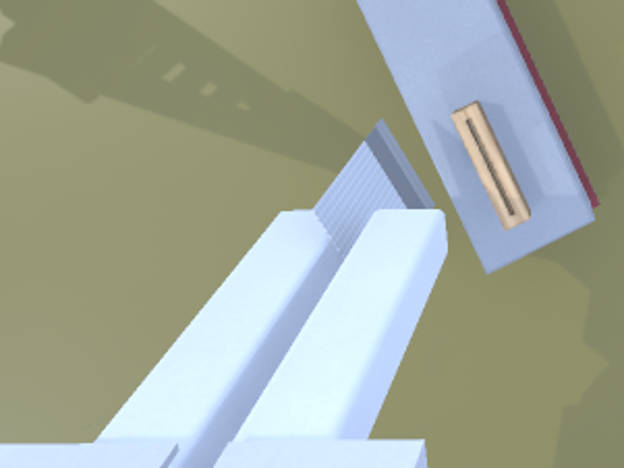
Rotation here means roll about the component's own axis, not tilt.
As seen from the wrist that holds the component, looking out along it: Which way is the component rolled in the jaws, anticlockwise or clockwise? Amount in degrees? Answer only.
Anticlockwise, 24°
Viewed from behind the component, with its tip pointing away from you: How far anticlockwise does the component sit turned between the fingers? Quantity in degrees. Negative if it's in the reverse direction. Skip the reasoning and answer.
24
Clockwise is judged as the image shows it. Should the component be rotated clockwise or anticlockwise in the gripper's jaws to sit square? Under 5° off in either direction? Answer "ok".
Clockwise
